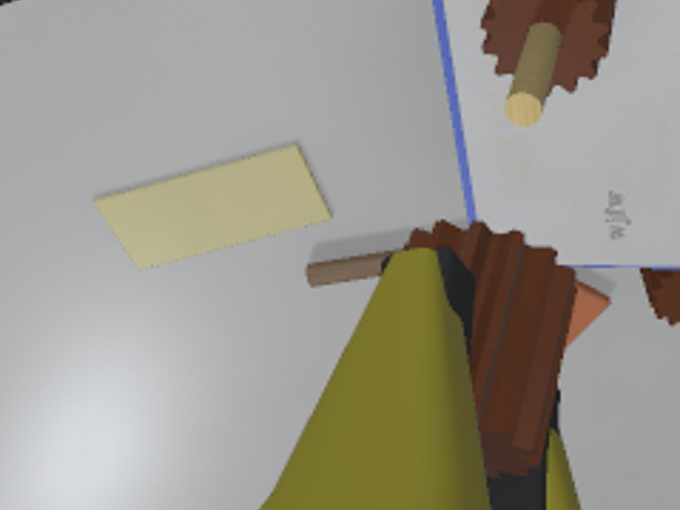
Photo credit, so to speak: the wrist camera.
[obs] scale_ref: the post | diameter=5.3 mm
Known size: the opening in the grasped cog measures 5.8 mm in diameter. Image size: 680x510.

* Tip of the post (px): (523, 109)
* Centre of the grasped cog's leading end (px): (491, 267)
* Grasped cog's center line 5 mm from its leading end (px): (480, 306)
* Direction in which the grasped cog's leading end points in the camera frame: [0.21, -0.84, 0.50]
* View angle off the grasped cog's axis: 63 deg
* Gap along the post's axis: 30 mm
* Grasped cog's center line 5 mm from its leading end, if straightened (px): (483, 296)
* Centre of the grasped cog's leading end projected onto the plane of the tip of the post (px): (528, 128)
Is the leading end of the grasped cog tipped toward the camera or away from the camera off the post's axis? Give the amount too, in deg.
Toward, 22 deg
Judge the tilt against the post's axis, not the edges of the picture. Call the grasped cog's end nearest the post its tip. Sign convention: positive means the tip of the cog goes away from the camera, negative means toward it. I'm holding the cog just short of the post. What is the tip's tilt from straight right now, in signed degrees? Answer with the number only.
-22
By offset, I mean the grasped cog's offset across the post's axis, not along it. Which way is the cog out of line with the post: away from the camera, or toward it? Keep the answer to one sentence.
It is out of line away from the camera.
